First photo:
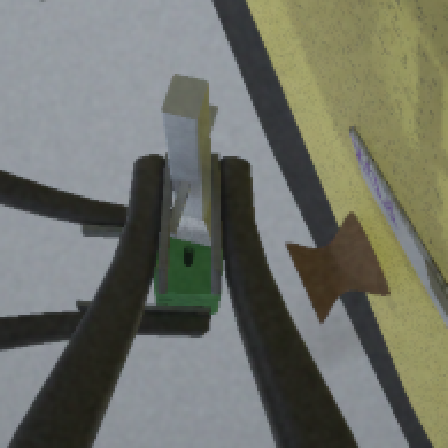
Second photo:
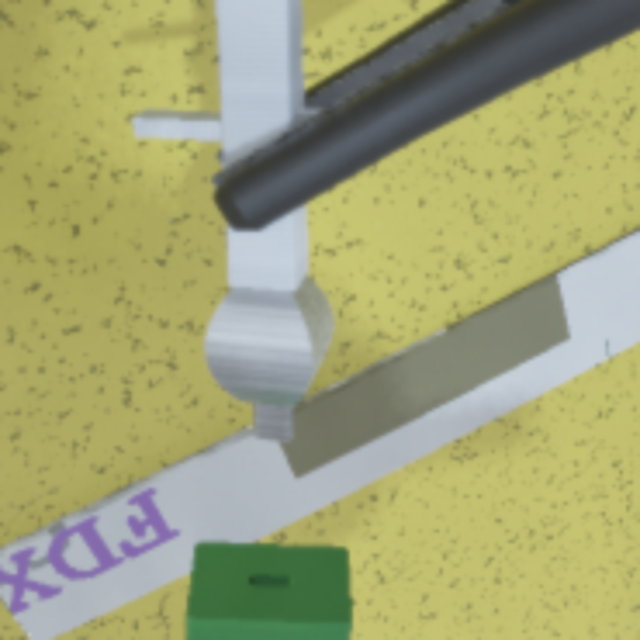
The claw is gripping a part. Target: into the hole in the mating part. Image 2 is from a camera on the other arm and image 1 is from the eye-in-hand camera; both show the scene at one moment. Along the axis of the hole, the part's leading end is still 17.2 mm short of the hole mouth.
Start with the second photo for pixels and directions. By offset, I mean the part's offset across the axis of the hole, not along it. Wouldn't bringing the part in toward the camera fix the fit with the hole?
Yes

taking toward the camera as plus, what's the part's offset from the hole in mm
-2 mm

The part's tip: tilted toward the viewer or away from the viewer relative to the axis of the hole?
away

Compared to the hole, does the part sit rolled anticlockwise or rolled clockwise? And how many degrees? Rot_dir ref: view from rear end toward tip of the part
Can't tell exactly from this view: somewhere between 21 deg clockwise and 8 deg anticlockwise. I'd look again from closer, or from another side.

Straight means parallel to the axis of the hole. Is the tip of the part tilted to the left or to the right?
The tip is tilted to the right.

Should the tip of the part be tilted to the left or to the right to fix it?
The tip should be tilted to the left.

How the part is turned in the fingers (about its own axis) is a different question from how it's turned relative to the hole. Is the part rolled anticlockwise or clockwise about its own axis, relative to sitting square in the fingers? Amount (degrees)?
Unclear from this view: somewhere between 29 deg clockwise and 0 deg. I'd look again from closer, or from another side.

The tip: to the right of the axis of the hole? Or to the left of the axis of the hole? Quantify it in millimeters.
0 mm
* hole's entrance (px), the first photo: [188, 256]
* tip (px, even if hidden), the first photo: [197, 233]
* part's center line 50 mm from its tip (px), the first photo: [187, 127]
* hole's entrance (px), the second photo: [270, 580]
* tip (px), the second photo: [273, 436]
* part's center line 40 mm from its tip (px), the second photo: [261, 65]
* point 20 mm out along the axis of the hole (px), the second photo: [276, 421]
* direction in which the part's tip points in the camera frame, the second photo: [0.05, 0.91, 0.41]
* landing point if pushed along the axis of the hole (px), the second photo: [268, 571]
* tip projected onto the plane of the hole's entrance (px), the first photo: [196, 255]

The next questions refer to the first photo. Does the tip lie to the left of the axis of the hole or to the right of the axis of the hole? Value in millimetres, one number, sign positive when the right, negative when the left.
2

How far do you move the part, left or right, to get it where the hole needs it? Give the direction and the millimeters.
2 mm left
